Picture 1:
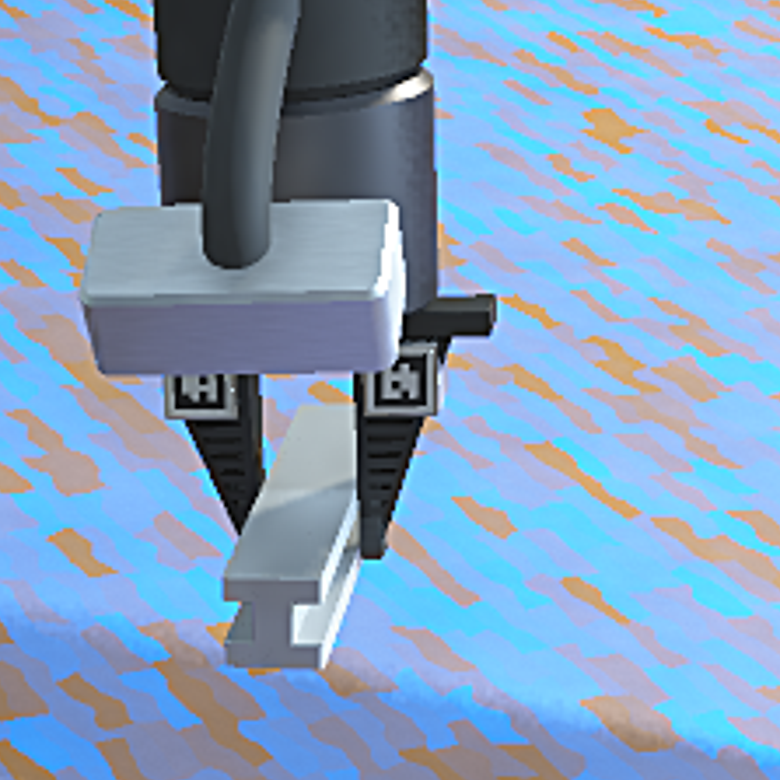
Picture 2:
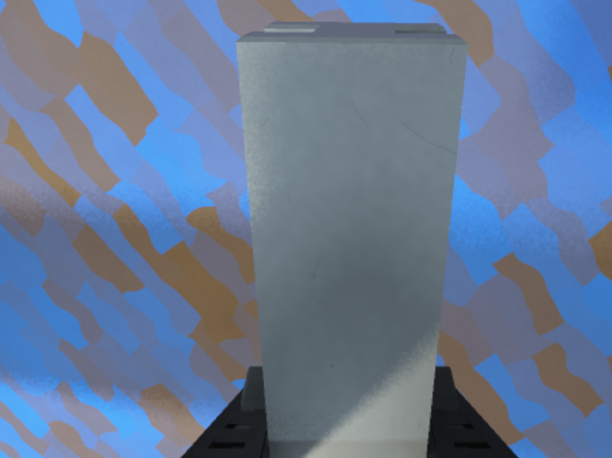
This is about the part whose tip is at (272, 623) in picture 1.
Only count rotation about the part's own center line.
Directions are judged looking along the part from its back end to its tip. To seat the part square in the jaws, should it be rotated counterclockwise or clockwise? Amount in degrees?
clockwise, 2°
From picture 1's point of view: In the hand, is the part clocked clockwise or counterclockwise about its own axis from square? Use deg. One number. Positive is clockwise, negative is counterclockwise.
+2
